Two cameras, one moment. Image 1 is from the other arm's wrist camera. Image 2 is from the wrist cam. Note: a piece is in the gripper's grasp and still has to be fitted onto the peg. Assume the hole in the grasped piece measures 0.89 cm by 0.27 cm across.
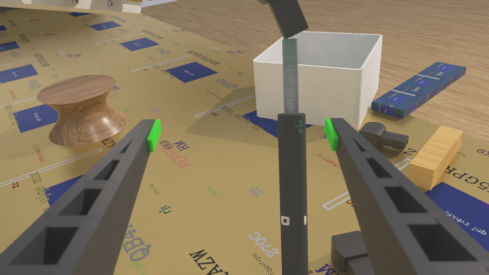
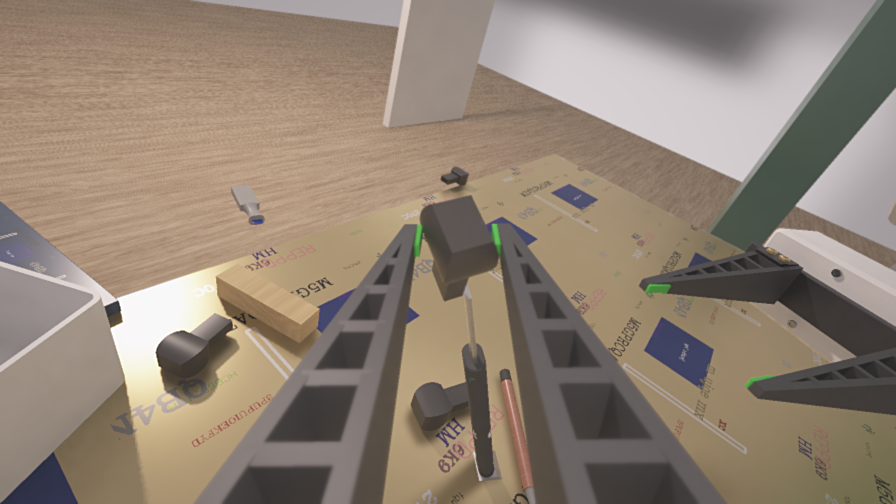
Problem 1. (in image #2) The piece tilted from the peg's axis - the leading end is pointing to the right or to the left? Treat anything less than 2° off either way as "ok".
left
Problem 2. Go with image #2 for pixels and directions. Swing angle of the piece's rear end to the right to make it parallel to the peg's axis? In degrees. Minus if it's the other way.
-10
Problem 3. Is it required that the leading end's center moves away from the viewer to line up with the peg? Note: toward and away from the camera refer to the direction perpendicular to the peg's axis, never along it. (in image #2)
no
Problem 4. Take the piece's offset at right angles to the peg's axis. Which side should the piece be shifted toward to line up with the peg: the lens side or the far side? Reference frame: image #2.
the lens side
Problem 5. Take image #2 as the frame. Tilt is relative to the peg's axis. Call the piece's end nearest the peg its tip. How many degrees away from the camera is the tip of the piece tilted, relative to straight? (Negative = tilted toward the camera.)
22°
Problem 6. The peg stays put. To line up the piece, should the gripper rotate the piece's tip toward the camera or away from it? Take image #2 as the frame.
Rotate the tip 22° toward the camera.
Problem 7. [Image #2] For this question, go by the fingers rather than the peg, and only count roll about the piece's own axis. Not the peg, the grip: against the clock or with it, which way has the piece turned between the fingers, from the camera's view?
against
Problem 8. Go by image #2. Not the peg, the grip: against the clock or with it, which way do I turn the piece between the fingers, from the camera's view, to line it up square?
with
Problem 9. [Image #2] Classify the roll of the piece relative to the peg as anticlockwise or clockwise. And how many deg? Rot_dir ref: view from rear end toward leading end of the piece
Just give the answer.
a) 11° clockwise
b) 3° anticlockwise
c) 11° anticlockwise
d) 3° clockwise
c
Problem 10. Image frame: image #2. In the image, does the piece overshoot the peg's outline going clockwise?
No.
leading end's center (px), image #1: (296, 33)
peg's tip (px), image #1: (289, 38)
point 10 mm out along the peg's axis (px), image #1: (289, 19)
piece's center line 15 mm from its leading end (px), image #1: (285, 8)
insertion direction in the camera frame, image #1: [0.04, 0.99, 0.15]
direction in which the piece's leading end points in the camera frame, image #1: [0.43, 0.87, 0.23]
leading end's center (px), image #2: (447, 282)
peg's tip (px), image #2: (466, 291)
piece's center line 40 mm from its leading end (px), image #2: (461, 225)
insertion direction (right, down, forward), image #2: [0.09, 0.78, 0.62]
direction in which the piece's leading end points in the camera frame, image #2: [-0.13, 0.51, 0.85]
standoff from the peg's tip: 3 mm
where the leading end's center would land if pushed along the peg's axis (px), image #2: (447, 288)
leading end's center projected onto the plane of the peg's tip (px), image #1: (296, 39)
